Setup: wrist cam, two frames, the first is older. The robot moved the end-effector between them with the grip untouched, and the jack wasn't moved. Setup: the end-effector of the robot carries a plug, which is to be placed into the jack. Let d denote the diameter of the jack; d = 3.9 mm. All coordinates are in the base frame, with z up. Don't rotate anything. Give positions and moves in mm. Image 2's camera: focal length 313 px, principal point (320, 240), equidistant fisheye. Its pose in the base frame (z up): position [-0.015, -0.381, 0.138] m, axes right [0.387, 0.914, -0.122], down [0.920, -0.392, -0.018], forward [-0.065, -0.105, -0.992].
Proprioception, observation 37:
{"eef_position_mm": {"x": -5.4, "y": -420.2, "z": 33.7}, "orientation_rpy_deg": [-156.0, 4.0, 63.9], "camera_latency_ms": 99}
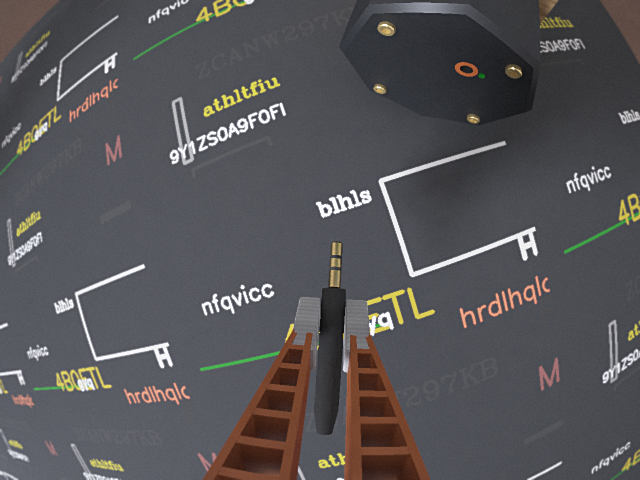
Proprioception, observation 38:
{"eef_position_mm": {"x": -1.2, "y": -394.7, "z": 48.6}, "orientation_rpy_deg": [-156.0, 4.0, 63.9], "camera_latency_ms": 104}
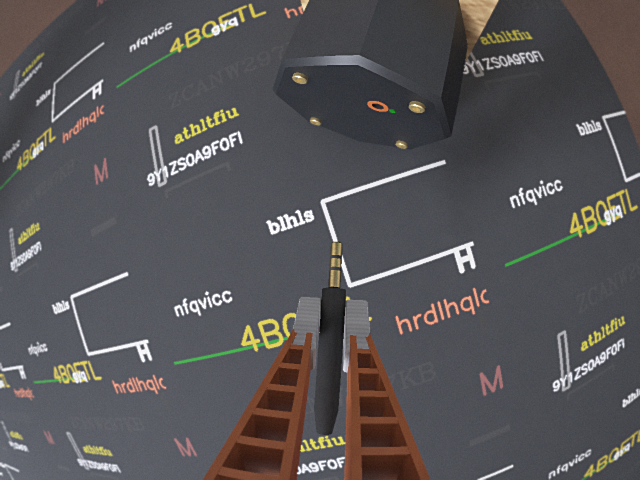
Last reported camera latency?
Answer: 104 ms

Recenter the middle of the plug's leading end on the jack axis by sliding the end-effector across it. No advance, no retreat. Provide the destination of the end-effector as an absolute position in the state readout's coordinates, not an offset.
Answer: {"x": -1.2, "y": -394.7, "z": 50.6}

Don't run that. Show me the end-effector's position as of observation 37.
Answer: {"x": -5.4, "y": -420.2, "z": 33.7}
